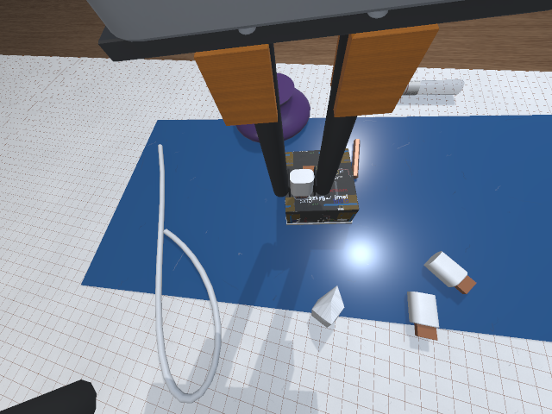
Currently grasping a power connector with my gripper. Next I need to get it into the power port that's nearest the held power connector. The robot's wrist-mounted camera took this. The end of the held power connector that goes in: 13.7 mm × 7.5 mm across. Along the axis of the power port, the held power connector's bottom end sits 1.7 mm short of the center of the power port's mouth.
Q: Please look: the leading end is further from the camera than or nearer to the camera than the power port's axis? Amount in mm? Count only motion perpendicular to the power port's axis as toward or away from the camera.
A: 0.0 mm

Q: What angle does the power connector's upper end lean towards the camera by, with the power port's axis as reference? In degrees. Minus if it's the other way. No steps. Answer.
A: 1

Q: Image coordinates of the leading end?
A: x=301, y=194

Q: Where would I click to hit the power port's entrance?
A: x=301, y=195

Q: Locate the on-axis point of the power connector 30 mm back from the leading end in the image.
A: x=301, y=177

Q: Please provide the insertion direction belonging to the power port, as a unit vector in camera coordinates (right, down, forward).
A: [0.11, 0.41, 0.90]

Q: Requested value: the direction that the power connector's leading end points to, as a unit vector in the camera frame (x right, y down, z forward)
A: [0.11, 0.39, 0.91]

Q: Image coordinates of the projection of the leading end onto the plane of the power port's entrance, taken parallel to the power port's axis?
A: x=301, y=195

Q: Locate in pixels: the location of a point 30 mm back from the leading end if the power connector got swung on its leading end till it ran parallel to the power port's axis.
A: x=301, y=176

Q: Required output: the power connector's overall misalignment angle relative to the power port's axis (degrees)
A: 1 degree
